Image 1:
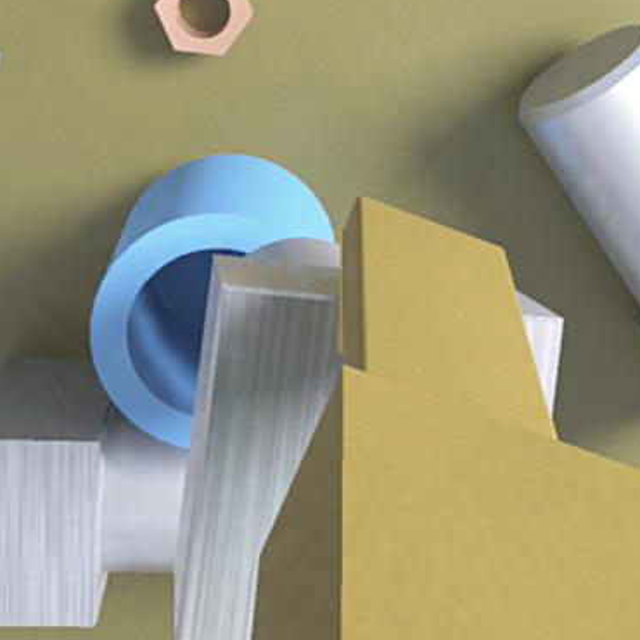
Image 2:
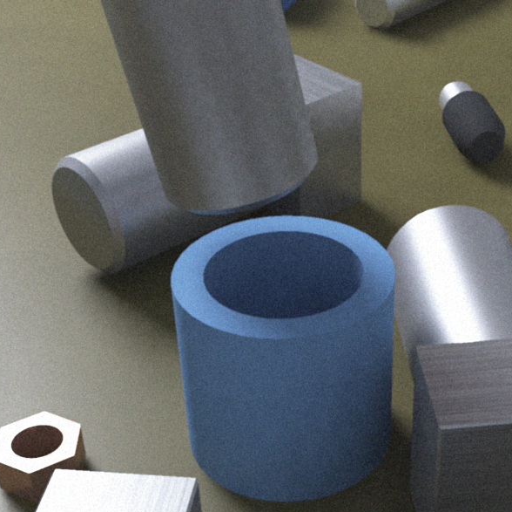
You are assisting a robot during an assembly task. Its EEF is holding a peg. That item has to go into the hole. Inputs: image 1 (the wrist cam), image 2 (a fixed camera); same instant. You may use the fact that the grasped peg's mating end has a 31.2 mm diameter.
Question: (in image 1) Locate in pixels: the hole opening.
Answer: [217, 334]
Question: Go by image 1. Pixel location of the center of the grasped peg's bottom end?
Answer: [298, 330]
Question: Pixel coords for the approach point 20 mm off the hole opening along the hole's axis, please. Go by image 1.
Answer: [210, 382]
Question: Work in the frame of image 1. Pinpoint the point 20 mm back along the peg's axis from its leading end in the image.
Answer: [311, 356]
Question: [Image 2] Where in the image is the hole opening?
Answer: [283, 272]
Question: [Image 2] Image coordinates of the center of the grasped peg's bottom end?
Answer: [243, 181]
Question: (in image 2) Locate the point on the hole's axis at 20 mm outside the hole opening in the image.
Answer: [279, 182]
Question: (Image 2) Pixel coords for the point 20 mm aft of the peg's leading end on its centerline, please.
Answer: [216, 86]
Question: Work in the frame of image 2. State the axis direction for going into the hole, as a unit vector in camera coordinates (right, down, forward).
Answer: [-0.01, 0.81, 0.59]
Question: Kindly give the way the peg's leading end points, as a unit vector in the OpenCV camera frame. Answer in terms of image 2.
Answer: [0.19, 0.82, 0.54]
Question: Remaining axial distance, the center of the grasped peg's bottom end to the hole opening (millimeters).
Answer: 13.2 mm
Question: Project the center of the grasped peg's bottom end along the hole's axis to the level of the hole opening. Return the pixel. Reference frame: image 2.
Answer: [247, 238]
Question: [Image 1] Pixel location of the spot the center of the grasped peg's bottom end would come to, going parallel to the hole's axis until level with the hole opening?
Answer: [298, 301]
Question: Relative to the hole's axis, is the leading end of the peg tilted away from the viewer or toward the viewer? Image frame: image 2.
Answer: Toward
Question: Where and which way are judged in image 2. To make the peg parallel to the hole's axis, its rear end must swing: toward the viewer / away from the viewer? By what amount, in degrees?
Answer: 4° toward
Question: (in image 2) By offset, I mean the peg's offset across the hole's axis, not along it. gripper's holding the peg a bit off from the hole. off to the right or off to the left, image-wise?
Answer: to the left
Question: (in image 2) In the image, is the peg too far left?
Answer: Yes
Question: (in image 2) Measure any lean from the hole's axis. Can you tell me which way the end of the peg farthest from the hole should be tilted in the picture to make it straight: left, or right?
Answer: Right
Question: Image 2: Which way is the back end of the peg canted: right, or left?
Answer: It's canted left.
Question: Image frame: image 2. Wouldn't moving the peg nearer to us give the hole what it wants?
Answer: Yes
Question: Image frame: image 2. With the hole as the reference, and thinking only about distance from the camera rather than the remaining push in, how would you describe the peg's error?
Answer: Further from the camera than the target
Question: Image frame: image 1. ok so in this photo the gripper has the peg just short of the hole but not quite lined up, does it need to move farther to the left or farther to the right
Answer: farther to the left
